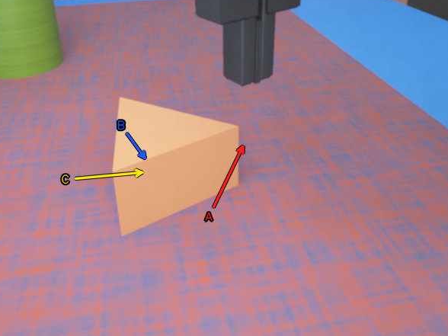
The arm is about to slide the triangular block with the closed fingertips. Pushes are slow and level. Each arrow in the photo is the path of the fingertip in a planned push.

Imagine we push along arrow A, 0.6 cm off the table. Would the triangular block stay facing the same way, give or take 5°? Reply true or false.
false
